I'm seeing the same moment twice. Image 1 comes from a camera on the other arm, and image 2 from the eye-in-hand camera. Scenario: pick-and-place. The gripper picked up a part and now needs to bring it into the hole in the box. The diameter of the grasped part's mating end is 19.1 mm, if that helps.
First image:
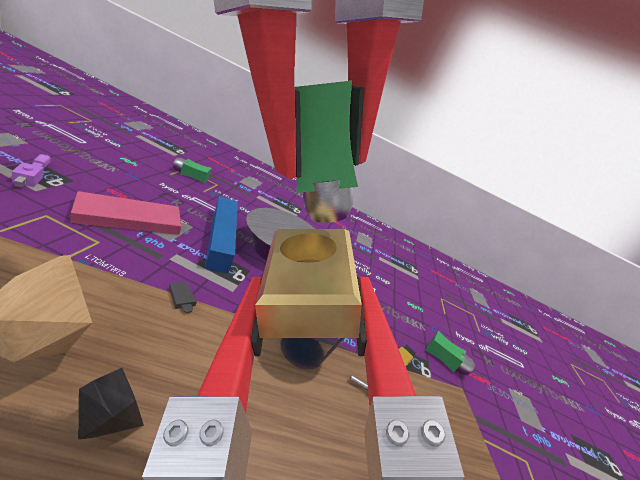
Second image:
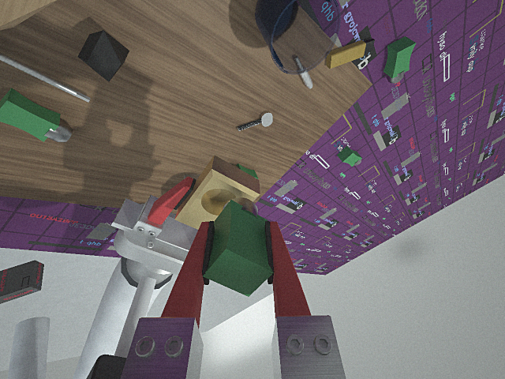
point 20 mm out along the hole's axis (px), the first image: (307, 197)
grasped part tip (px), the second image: (240, 207)
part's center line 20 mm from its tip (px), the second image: (239, 231)
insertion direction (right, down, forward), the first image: [0.00, 0.87, 0.49]
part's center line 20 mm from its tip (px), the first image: (325, 165)
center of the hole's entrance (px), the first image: (308, 246)
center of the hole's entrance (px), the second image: (219, 202)
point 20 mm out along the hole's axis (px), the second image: (216, 229)
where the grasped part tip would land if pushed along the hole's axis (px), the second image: (240, 198)
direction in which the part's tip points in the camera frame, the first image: [0.10, 0.93, 0.36]

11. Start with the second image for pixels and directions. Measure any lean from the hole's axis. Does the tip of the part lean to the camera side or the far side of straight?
It leans to the far side, by 10°.

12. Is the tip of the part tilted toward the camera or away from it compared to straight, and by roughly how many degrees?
Away from the camera, 10°

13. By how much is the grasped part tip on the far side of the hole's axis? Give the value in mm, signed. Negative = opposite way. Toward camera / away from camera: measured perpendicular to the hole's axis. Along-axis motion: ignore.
-5

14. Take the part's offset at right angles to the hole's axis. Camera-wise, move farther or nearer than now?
Farther
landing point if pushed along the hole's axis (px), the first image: (329, 234)
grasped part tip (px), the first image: (329, 216)
